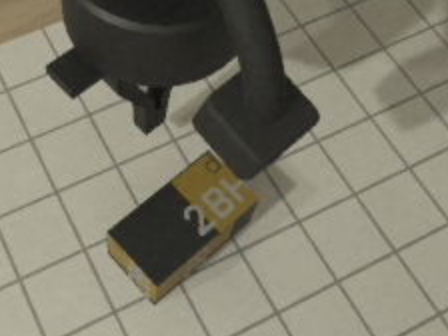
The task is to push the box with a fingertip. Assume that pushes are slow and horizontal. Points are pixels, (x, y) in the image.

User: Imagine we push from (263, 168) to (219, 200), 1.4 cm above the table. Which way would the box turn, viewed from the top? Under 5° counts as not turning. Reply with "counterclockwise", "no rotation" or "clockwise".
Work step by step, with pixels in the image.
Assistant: In the image, it goes mostly left.
The center of mass is at (181, 226).
The push's line passes through the center of mass.
Pushing left, through the center of mass, slides it with almost no turn.
Answer: no rotation
